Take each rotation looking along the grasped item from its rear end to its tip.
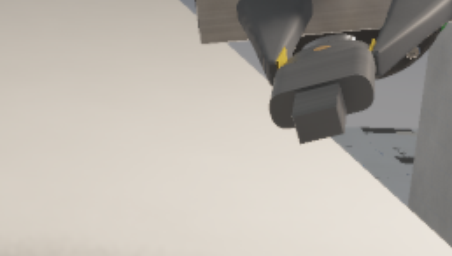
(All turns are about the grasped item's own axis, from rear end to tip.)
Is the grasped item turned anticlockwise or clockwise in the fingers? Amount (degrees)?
Clockwise, 9 deg
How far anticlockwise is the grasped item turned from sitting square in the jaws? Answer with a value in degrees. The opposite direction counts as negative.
-9
